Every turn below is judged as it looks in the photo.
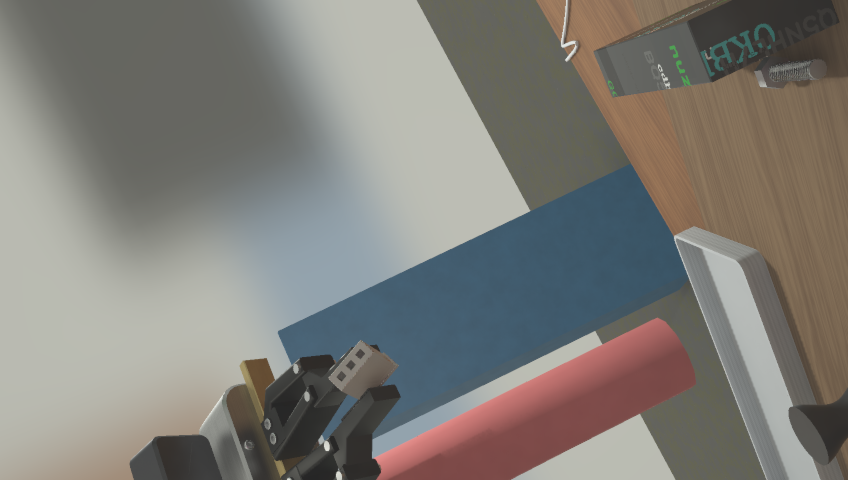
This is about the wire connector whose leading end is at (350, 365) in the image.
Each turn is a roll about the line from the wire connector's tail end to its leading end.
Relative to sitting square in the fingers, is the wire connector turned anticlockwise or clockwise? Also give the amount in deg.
21 deg anticlockwise
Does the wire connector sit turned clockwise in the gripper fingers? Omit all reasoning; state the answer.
no
